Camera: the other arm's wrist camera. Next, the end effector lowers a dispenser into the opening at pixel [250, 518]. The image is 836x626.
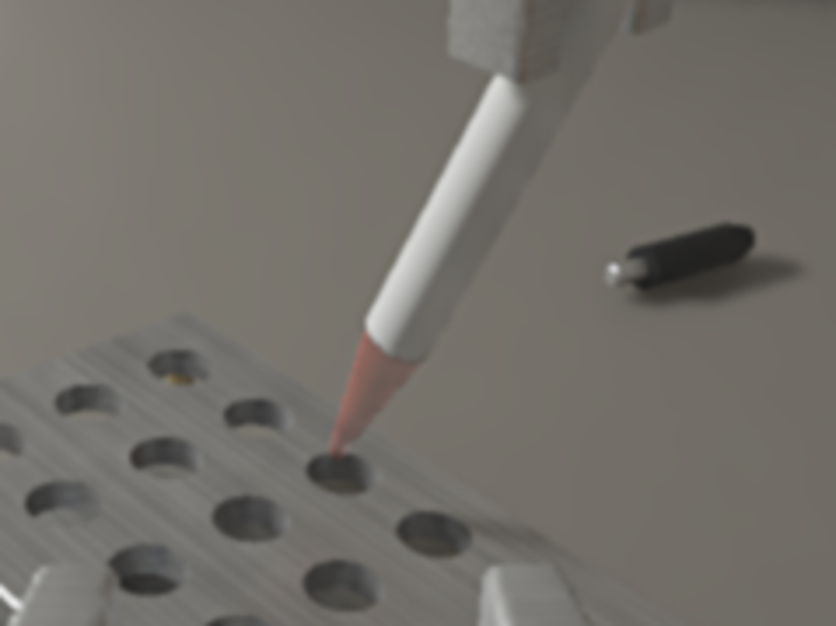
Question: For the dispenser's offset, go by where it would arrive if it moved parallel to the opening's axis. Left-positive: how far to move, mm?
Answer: 12 mm

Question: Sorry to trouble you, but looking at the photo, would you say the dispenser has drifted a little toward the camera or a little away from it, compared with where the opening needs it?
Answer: away

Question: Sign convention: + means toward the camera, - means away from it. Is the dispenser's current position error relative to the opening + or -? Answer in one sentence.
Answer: The error is -.

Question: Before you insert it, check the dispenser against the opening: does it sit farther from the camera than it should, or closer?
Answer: Farther

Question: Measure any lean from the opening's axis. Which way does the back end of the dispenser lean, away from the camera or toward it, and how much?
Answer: Toward the camera, 4 degrees.

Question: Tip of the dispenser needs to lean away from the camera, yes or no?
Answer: No

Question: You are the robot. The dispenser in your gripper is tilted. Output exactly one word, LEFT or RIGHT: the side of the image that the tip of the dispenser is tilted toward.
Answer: LEFT

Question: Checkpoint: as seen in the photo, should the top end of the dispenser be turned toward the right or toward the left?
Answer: left
